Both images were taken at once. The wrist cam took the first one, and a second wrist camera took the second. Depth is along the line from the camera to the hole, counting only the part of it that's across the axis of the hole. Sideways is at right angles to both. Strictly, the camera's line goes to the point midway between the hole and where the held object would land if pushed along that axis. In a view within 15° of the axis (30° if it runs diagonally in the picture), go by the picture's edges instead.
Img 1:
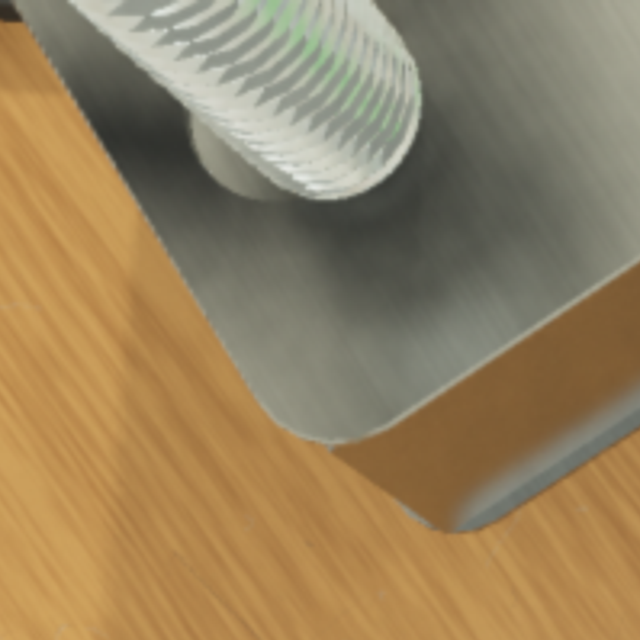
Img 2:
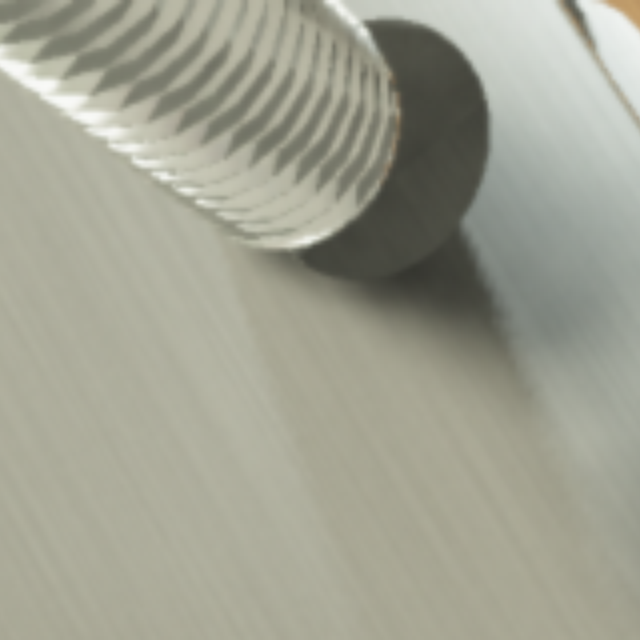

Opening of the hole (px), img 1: [279, 102]
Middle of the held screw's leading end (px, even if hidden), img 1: [333, 108]
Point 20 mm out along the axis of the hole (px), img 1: [220, 26]
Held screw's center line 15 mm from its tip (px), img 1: [285, 56]
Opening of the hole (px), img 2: [370, 149]
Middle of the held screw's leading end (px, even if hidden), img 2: [291, 134]
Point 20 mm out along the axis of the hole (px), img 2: [260, 66]
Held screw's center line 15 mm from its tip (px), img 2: [216, 68]
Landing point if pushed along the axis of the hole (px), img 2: [300, 140]
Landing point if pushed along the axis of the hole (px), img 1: [337, 114]

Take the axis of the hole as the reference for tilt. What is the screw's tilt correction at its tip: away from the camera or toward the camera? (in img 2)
The tip needs 2° toward the camera.

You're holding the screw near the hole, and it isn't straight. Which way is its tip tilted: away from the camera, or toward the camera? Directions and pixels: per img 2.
away

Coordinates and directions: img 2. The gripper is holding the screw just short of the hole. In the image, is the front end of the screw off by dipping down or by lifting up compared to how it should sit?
down

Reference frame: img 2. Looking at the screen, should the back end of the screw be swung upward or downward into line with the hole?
downward

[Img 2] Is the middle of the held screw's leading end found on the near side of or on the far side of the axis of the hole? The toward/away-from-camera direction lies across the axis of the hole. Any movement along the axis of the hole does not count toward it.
Far side

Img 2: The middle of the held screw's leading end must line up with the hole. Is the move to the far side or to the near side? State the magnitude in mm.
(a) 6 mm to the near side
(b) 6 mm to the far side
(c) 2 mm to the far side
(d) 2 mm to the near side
a

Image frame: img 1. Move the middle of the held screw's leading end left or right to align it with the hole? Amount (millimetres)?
6 mm left

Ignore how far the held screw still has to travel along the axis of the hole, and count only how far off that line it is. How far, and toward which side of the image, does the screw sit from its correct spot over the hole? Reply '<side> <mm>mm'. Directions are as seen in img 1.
right 6mm
